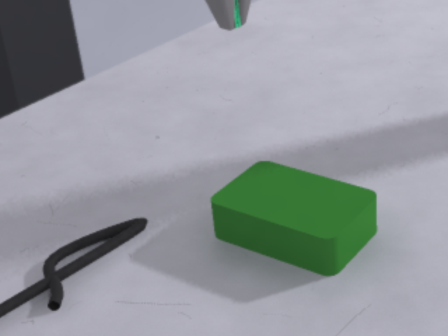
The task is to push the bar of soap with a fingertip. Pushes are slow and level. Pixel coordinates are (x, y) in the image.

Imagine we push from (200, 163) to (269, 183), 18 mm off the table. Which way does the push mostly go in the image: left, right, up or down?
right

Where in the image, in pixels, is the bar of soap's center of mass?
(294, 214)

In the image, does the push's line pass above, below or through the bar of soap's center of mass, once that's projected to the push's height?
Above it

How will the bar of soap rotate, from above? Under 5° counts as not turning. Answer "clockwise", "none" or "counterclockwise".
clockwise
